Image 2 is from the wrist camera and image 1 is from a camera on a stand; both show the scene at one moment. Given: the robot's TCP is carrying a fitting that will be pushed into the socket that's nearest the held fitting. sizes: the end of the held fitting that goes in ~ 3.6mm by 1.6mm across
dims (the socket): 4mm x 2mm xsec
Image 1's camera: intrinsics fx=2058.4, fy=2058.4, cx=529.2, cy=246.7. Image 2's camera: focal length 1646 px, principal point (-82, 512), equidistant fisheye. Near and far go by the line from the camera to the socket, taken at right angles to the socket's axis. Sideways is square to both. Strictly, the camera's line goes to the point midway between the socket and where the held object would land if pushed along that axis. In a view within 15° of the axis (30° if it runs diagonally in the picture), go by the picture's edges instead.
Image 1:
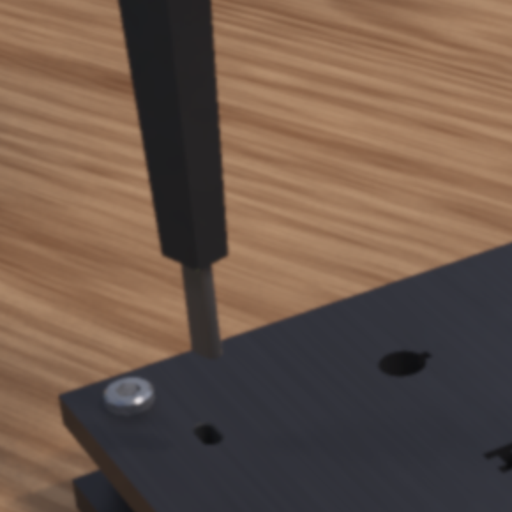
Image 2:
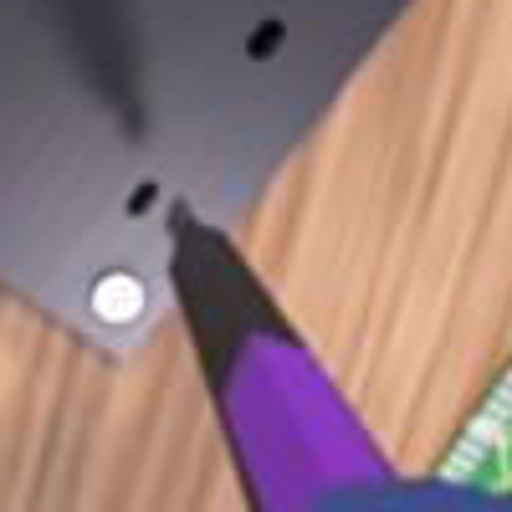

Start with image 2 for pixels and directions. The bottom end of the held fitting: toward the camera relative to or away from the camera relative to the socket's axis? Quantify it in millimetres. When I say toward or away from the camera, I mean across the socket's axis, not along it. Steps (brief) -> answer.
Image 2: leading end at (175, 213), socket at (142, 199)
Image 1: leading end at (206, 352), socket at (207, 433)
Let g be the gap along the axis, d the offset away from image 2's camera, and s the offset to the right in image 2
s ≈ 2.3 mm
In image 2 it looks 2.6 mm out along the axis: 0.34 g + 0.94 d - 0.02 s = 2.6
In image 1 it looks 7.7 mm out along the axis: 0.83 g + 0.05 d - 0.55 s = 7.7
Solving: g = 10.9 mm, d = -1.1 mm
So: 1.1 mm toward
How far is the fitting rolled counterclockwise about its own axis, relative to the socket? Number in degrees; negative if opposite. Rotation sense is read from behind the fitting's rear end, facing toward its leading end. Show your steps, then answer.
Across its leading end, its midline runs from (169, 229) to (182, 196)
Matched to the socket, that would run from (164, 227) to (187, 198)
So it's rolled about 18° counterclockwise
So: 18
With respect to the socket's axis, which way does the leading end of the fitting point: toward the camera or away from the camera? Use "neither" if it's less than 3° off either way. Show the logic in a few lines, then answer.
Leading end at (175, 213)
50 mm back along its center line: (295, 446)
If it were straight, that would be at (295, 446)
The difference has a component of 0.0 px away from the camera
At about 12.91 px/mm, that's 0.0 / 12.91 = 0.0 mm
Its rear end leans asin(0.0 / 50) = 0° that way
So: neither
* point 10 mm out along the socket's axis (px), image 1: (197, 347)
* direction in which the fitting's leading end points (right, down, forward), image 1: [0.03, 0.87, 0.49]
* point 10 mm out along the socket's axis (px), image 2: (157, 230)
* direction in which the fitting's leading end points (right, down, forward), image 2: [-0.02, -0.48, 0.88]
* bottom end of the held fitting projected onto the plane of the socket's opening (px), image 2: (158, 179)
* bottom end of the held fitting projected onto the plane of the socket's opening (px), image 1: (218, 445)
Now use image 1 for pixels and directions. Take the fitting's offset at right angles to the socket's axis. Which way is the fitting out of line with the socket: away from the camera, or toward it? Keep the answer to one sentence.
It is out of line toward the camera.
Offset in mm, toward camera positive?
2.4 mm
